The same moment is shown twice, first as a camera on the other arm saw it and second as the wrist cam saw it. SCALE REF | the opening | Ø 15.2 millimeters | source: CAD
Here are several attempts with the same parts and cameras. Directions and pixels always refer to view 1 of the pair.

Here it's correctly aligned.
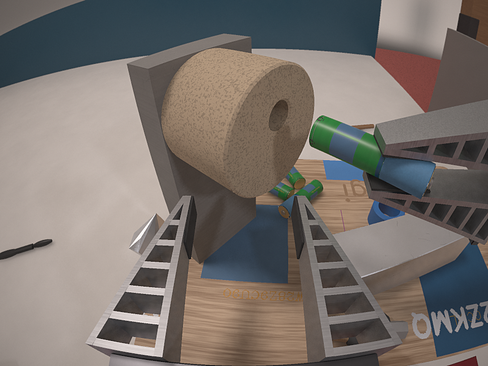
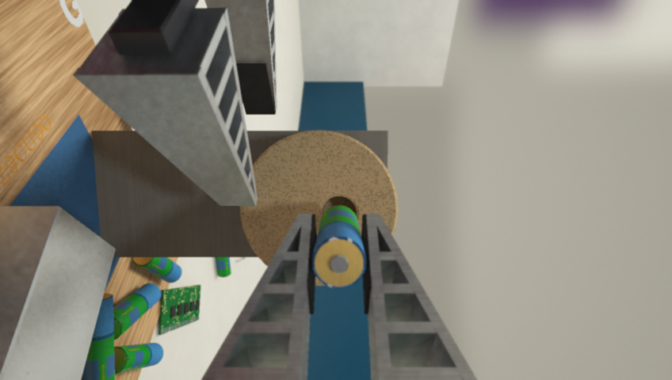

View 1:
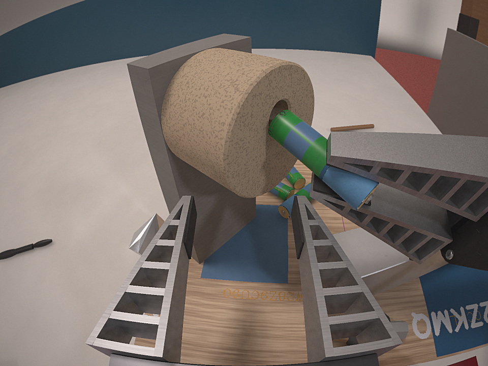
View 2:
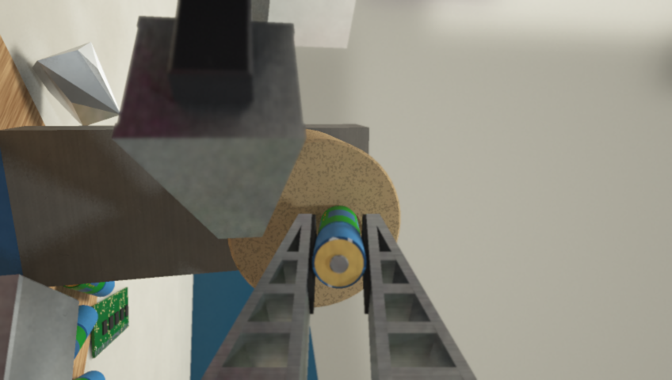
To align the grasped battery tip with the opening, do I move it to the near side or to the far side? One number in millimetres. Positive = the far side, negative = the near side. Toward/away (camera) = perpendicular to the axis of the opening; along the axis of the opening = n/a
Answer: +2
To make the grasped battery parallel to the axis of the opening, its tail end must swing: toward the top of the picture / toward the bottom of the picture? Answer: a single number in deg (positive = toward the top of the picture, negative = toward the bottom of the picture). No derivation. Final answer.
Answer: +15
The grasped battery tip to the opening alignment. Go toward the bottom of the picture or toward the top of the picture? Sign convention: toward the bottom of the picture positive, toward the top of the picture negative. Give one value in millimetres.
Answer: -3
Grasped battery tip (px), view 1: (279, 122)
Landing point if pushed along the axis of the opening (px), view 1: (275, 121)
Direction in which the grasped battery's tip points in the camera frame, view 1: [-0.65, -0.64, 0.40]
